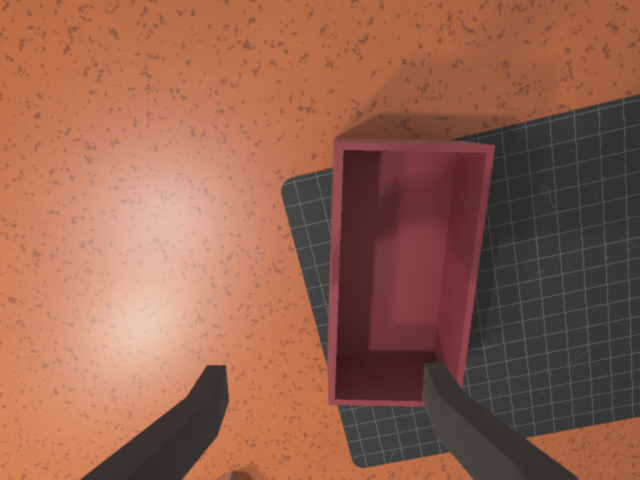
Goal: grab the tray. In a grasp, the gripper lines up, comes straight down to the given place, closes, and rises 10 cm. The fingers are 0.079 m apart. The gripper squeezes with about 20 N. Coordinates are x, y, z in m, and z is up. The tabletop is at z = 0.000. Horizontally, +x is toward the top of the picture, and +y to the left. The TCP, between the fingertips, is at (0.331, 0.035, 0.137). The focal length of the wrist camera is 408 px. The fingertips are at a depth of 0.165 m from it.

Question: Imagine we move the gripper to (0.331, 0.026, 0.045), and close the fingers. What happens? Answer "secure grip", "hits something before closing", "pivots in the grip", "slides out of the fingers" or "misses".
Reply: secure grip

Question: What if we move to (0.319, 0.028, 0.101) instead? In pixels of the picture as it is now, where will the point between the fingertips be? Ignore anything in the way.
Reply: (340, 359)

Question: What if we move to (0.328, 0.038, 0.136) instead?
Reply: (317, 387)

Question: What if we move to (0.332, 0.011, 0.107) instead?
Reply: (377, 342)

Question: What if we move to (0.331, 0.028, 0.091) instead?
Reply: (338, 328)

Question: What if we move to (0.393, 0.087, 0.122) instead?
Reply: (196, 224)

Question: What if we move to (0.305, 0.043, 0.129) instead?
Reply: (306, 422)

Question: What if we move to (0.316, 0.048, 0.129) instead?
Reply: (295, 401)

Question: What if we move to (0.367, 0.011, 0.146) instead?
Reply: (395, 311)
